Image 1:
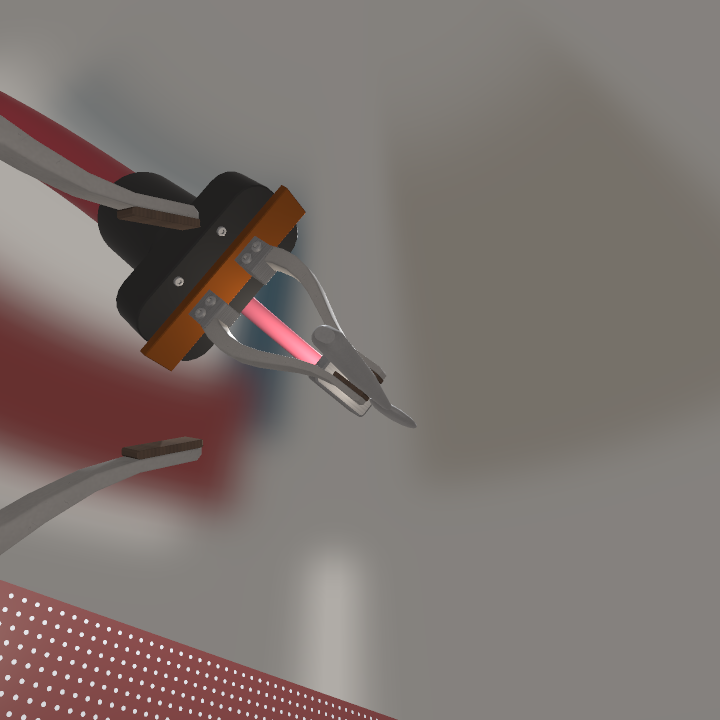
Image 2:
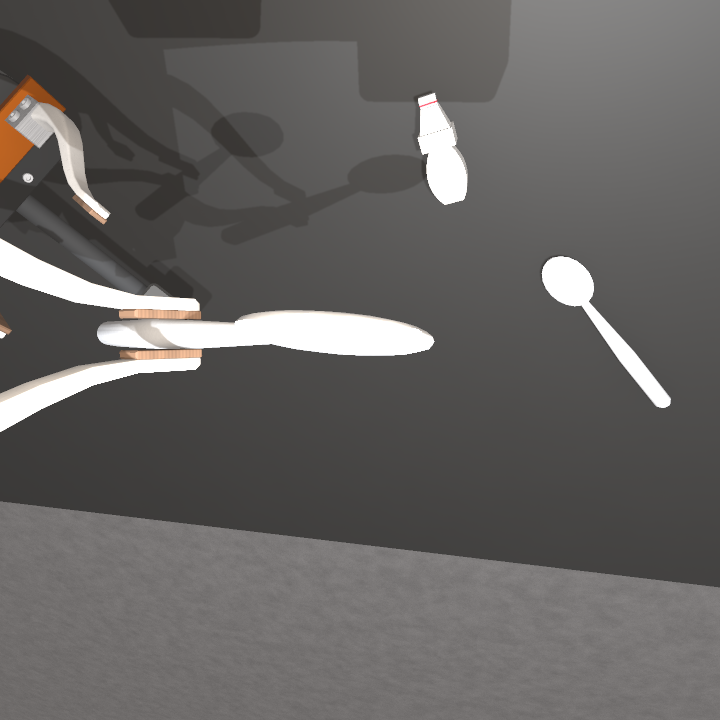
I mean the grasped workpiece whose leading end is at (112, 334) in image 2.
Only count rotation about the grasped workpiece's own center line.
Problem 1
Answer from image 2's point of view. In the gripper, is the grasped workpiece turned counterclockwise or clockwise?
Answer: clockwise
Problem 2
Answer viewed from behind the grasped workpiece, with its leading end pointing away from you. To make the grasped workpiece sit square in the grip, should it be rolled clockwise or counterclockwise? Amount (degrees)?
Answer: counterclockwise, 10°
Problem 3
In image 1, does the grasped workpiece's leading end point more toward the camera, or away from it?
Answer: toward
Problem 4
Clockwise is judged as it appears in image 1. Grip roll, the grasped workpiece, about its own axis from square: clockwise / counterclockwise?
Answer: counterclockwise
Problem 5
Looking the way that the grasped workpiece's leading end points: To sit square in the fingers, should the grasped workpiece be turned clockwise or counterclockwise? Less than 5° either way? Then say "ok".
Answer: counterclockwise
